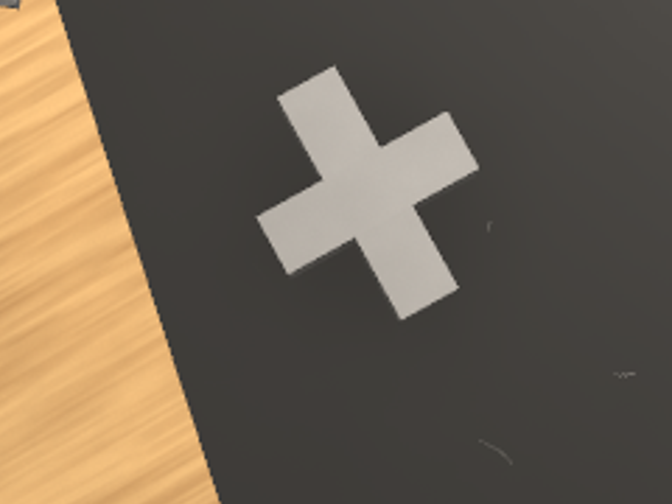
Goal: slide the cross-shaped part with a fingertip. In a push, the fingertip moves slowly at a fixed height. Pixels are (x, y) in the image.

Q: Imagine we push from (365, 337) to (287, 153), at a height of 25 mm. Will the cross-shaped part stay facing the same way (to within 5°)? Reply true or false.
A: false
